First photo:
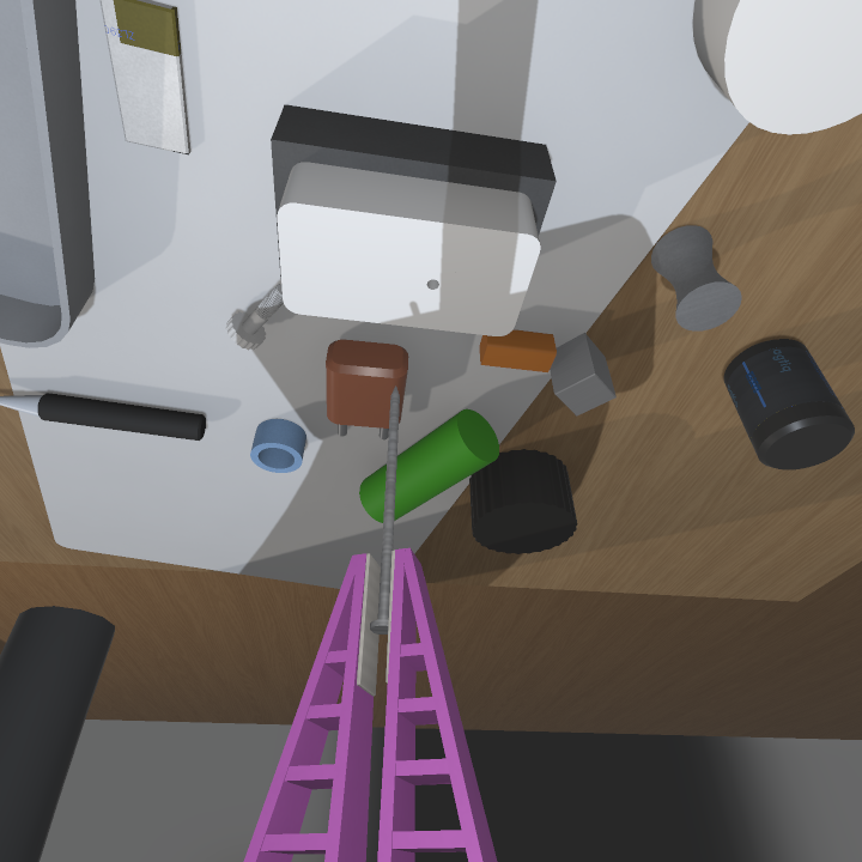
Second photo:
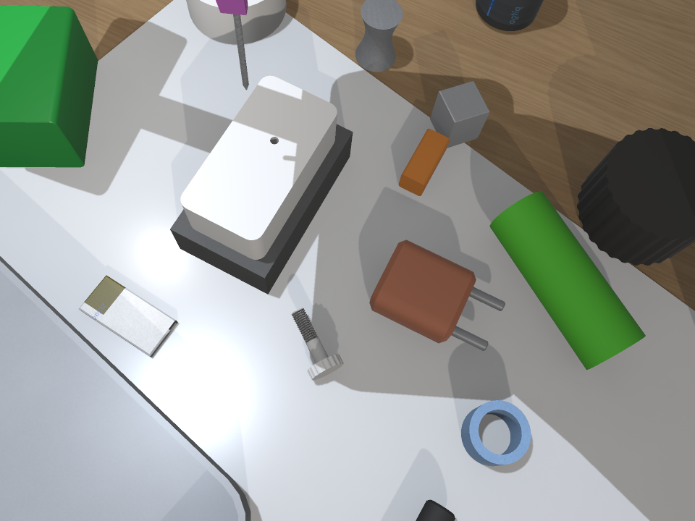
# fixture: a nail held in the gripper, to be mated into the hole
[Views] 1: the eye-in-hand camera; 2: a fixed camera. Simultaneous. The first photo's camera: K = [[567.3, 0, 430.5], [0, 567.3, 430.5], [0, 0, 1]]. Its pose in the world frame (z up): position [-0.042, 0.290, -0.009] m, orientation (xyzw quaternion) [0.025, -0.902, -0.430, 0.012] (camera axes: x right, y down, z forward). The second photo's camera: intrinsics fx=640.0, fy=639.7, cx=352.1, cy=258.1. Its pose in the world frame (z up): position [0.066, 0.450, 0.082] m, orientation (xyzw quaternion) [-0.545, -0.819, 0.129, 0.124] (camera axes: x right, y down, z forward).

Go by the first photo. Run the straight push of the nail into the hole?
No. Move the nail 8.6 mm right and 3.8 mm away from the camera. Then push it straight in.
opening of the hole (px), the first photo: (433, 284)
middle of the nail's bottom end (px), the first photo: (395, 386)
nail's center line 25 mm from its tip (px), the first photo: (390, 480)
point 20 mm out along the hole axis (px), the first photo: (433, 333)
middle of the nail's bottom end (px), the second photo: (246, 89)
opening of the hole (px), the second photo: (274, 140)
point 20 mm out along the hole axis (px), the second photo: (271, 111)
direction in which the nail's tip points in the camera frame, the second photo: [-0.08, 0.34, 0.94]
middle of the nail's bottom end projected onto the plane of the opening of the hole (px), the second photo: (256, 154)
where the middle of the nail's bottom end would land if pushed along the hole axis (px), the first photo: (402, 271)
